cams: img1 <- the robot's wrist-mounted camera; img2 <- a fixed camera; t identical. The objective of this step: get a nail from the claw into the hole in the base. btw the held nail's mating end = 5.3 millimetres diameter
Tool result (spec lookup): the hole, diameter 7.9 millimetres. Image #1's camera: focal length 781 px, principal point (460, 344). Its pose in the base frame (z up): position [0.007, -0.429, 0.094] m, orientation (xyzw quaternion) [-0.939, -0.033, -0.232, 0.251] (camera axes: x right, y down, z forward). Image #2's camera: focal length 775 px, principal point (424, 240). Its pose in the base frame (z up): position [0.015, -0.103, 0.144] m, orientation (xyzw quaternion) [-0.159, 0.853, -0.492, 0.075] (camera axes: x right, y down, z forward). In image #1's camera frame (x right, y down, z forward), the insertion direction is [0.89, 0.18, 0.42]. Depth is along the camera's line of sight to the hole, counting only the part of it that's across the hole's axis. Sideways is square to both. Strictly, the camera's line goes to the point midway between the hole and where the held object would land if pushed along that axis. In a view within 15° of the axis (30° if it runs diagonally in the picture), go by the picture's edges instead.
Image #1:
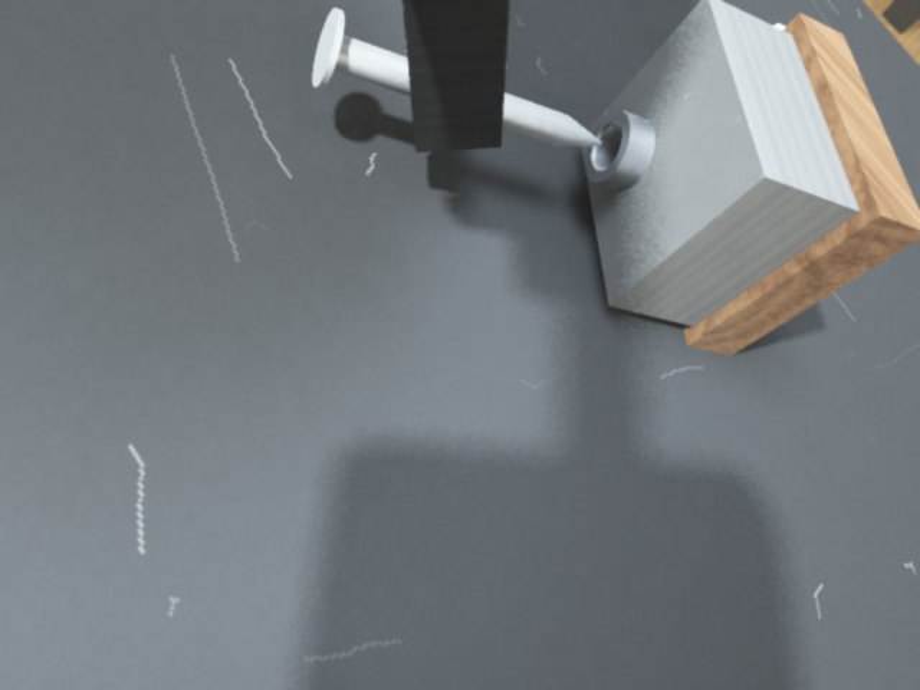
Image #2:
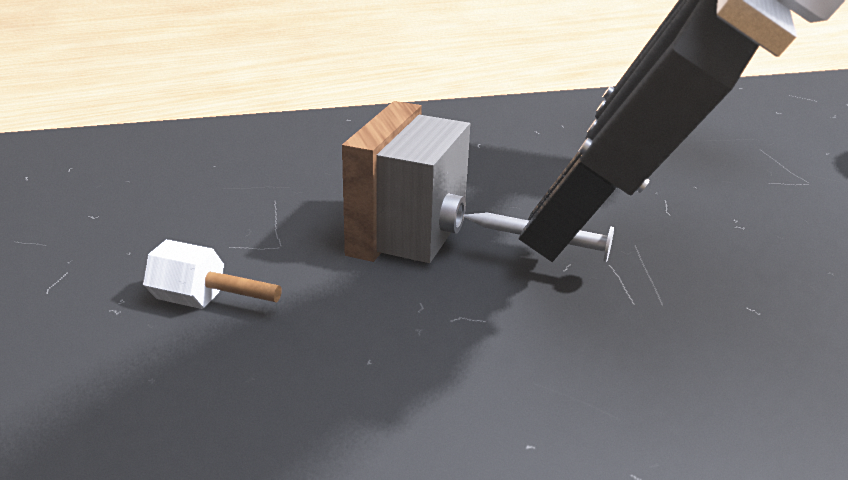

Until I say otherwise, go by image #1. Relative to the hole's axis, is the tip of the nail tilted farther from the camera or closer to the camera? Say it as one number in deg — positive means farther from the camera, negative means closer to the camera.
0
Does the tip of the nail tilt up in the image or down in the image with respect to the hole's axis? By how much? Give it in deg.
0°
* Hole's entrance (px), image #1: (606, 146)
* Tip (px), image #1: (600, 143)
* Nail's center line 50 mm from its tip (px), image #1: (329, 49)
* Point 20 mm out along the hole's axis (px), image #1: (509, 112)
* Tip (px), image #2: (463, 215)
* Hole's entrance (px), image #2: (460, 214)
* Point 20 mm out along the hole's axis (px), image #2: (515, 226)
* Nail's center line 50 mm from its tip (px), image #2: (608, 244)
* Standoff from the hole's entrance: 1.4 mm
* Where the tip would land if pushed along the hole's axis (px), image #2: (459, 215)
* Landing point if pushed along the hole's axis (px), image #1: (606, 145)
